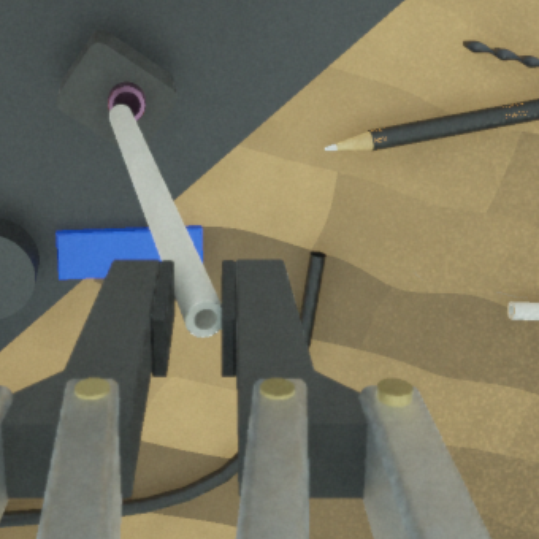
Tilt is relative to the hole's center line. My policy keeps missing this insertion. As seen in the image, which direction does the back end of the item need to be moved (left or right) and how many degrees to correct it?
Left, 7 degrees
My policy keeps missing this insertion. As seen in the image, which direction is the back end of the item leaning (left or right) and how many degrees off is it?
Right, 7 degrees
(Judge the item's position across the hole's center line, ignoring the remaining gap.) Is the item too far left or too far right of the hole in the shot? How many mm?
Left, 2.0 mm
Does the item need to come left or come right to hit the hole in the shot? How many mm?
Right, 2.0 mm
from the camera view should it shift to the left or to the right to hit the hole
to the right
